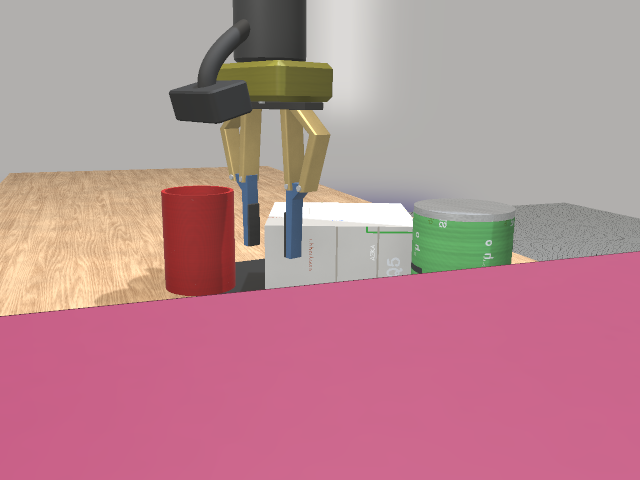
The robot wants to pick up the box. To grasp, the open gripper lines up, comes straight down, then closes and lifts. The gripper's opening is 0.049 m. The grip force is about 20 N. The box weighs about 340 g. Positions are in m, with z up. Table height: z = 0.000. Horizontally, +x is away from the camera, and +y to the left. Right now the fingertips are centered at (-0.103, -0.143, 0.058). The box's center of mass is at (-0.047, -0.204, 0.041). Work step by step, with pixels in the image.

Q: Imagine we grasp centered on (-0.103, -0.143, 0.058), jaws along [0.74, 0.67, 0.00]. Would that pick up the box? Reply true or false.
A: Open fingertips: (254, 245) and (289, 256)
Their height above the table: 0.058 m
Way in: clear.
The fingers overlap it by 0.024 m from their tips.
They meet a corner or a slope.
That's too steep for friction to hold.
Answer: false
